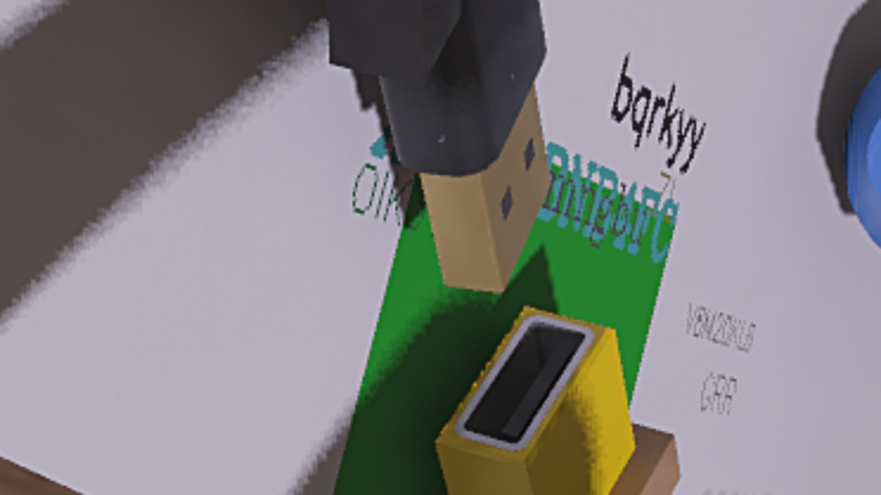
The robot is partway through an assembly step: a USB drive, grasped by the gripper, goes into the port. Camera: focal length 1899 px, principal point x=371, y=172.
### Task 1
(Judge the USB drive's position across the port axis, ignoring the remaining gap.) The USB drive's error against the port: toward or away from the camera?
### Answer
Toward
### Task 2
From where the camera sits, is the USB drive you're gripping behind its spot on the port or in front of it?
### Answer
In front
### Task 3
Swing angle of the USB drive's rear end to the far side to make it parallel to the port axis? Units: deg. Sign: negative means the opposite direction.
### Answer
+1
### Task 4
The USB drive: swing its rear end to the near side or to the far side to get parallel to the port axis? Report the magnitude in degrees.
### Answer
far side, 1 deg
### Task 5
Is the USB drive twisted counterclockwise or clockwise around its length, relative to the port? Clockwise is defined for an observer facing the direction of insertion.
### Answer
counterclockwise
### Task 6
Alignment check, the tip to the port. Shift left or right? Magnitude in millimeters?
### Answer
left, 0.4 mm
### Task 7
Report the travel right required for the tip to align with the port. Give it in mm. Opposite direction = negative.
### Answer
-0.4
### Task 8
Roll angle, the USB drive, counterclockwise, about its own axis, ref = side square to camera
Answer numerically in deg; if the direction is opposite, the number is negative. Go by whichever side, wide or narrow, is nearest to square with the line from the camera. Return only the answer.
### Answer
-25
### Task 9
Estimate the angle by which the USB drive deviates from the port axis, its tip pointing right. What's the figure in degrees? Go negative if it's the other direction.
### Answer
-1
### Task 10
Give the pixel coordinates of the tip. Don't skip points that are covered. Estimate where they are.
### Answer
x=499, y=234
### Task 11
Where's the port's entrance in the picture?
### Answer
x=525, y=381
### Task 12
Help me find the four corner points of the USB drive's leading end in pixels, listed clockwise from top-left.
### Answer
x=495, y=177, x=552, y=183, x=503, y=295, x=443, y=287
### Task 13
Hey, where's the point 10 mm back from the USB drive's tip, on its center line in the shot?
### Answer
x=479, y=128
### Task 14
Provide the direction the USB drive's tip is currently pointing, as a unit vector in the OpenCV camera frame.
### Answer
[0.18, 0.75, 0.63]
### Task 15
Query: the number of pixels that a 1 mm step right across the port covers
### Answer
12.8
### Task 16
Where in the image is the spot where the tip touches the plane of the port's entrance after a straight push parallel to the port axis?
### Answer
x=532, y=386
